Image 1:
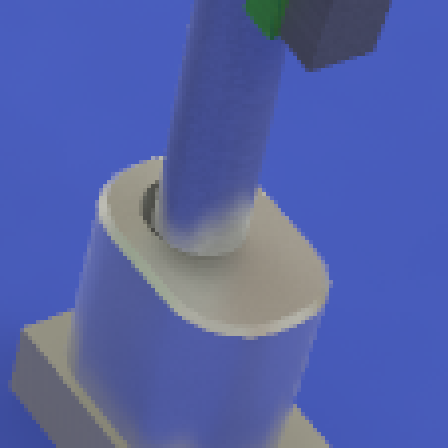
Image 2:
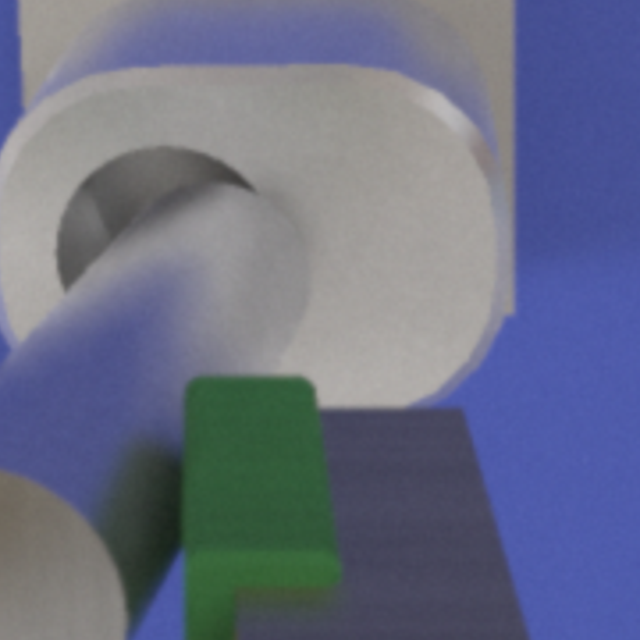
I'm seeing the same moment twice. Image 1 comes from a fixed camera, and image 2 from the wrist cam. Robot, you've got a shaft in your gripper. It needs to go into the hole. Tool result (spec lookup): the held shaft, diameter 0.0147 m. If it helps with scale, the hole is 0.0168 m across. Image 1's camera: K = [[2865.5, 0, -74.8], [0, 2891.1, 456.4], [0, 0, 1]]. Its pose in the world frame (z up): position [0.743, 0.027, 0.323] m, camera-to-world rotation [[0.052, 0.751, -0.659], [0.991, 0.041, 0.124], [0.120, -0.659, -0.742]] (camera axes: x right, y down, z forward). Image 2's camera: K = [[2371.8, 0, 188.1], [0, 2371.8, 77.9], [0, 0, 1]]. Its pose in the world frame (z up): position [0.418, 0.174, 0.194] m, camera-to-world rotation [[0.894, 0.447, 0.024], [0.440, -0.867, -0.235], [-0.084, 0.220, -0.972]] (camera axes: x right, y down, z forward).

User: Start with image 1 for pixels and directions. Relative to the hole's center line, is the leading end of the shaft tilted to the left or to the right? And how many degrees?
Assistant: right, 3°
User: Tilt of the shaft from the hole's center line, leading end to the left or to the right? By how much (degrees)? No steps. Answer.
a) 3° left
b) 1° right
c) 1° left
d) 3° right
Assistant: d
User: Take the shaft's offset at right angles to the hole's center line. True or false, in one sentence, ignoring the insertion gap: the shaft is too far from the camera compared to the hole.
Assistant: False, it is not too far from the camera.
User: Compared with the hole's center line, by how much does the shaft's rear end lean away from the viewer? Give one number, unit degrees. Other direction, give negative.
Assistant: 6
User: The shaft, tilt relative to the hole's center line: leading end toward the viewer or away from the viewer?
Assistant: toward
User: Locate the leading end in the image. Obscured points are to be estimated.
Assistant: [199, 225]
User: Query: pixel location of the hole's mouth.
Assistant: [193, 213]
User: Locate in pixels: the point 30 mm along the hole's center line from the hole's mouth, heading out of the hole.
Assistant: [232, 63]
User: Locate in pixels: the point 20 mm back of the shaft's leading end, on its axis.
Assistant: [221, 117]
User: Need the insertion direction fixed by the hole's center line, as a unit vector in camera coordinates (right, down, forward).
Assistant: [-0.12, 0.66, 0.74]
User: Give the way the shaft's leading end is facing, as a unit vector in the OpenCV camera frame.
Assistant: [-0.10, 0.74, 0.66]
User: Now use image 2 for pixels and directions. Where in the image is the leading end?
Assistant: [213, 278]
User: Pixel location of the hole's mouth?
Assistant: [167, 255]
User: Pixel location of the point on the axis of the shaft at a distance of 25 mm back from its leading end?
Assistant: [142, 379]
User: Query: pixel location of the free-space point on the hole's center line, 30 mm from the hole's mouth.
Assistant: [122, 396]
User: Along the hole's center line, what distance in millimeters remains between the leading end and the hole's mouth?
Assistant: 1.0 mm
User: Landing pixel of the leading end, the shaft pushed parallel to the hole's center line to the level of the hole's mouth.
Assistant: [214, 274]
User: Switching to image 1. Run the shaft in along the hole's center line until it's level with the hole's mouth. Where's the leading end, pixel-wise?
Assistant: [198, 230]
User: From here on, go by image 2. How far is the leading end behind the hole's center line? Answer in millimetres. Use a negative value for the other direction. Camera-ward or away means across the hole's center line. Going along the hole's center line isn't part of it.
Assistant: 0.5
